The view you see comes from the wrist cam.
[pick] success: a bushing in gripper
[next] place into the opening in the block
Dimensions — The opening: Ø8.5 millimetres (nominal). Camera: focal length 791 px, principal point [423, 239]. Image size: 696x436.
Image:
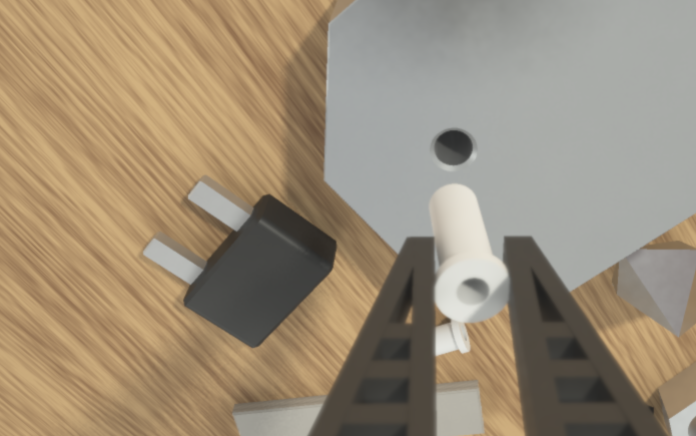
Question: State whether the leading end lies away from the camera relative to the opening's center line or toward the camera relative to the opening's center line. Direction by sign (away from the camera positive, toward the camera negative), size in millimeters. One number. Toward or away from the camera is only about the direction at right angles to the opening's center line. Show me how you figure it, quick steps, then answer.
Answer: Leading end at [453, 205], opening at [453, 150]
Gap along the axis ≈ 42.5 mm
Pushed straight in, it lands at [448, 107]
Its miss has a component of 42.6 px toward the camera
Scale that way ≈ 4.34 px/mm
Offset = 42.6 / 4.34 = 9.8 mm
So: -9.8
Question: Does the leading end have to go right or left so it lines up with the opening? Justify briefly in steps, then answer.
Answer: Leading end at [453, 205], opening at [453, 150]
Gap along the axis ≈ 42.5 mm
Pushed straight in, it lands at [448, 107]
Its miss has a component of 3.1 px left
Scale that way ≈ 4.69 px/mm
Offset = 3.1 / 4.69 = 0.7 mm
So: Right
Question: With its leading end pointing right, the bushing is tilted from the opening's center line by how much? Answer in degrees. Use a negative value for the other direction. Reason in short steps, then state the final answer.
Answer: Leading end at [453, 205]
20 mm back along its center line: [468, 273]
If it were straight, that would be at [456, 273]
The difference has a component of 12.1 px right
At about 7.01 px/mm, that's 12.1 / 7.01 = 1.7 mm
Its tail end leans asin(1.7 / 20) = 5° that way, so its leading end points left
So: -5
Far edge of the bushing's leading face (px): [454, 226]
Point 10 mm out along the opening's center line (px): [454, 170]
